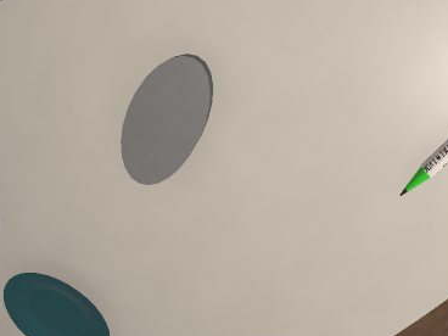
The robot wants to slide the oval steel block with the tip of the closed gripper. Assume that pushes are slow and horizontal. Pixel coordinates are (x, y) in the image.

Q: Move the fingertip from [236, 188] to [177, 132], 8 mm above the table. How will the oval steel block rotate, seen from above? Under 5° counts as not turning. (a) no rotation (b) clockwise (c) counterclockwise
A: a
